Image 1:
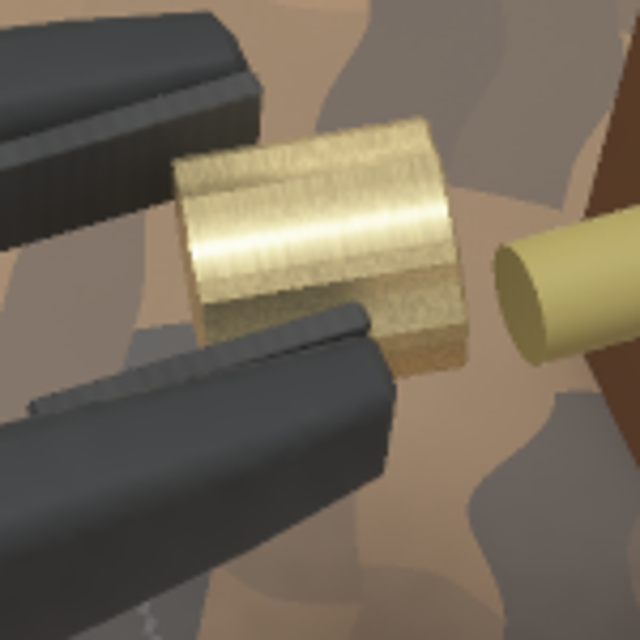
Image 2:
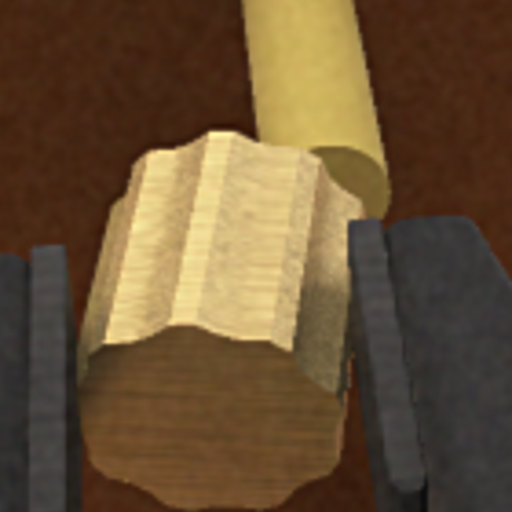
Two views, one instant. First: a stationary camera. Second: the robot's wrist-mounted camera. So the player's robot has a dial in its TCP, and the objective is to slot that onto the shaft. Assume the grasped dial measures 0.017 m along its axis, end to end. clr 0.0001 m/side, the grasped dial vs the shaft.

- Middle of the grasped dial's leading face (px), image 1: (445, 241)
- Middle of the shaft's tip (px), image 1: (519, 305)
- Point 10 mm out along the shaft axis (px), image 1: (375, 346)
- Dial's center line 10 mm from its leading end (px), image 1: (293, 266)
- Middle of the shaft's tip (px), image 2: (328, 196)
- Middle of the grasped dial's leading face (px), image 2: (241, 225)
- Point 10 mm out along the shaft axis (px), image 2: (343, 291)
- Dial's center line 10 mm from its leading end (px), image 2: (220, 338)
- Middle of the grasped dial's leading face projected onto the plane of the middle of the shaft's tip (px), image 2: (238, 199)
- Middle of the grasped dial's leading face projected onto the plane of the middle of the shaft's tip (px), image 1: (485, 229)
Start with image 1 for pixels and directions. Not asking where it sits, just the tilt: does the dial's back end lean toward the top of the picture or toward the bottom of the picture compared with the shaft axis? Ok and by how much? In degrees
6° up
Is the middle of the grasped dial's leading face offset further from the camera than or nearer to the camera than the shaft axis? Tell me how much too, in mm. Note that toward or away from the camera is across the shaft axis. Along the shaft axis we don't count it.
2.5 mm further
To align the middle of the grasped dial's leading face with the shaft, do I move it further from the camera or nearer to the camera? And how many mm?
2.5 mm nearer
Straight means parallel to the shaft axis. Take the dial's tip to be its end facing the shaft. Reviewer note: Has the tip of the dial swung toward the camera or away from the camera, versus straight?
The tip has swung 11° toward the camera.
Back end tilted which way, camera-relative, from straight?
Away from the camera.
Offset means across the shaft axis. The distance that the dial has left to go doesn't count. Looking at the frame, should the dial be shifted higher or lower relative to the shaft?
Lower
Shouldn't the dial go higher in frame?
No
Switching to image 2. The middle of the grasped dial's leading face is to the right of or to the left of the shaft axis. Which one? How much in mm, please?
5.8 mm left
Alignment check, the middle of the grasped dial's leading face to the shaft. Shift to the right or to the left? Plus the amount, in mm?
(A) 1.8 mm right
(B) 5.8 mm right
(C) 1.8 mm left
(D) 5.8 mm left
B
